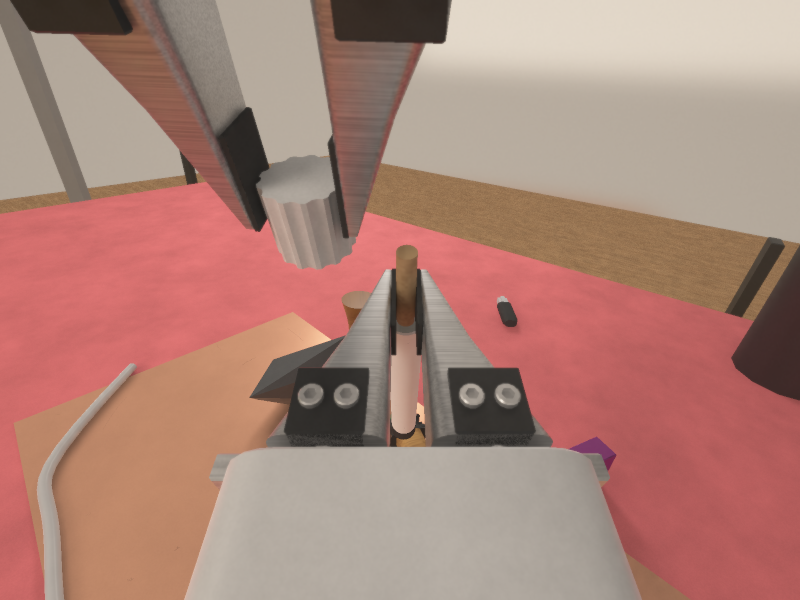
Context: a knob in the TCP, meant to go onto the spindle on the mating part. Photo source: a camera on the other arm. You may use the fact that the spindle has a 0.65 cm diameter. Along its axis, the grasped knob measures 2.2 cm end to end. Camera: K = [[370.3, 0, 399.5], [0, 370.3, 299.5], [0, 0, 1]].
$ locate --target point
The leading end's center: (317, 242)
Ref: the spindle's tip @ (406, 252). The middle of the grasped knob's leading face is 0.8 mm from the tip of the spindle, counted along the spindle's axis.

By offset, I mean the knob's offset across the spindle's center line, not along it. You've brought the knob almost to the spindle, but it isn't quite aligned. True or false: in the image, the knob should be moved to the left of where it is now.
False

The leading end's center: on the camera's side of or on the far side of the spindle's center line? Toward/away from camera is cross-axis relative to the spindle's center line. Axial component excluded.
far side

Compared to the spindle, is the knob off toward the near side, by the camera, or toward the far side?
Toward the far side, 7 mm.

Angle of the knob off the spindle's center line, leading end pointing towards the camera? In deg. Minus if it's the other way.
0.3

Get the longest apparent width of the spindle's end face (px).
22 px

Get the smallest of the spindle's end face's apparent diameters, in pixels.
15 px

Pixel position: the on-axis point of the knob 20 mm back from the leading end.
(303, 183)

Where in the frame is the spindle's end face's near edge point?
(408, 259)

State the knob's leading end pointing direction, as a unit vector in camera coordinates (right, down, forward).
[0.01, 0.65, 0.76]

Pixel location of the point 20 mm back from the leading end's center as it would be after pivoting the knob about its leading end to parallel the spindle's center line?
(304, 183)

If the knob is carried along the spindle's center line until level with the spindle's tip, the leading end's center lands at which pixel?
(318, 244)

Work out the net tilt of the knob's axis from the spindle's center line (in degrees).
0.7 deg

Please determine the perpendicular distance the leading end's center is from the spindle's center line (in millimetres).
27 mm
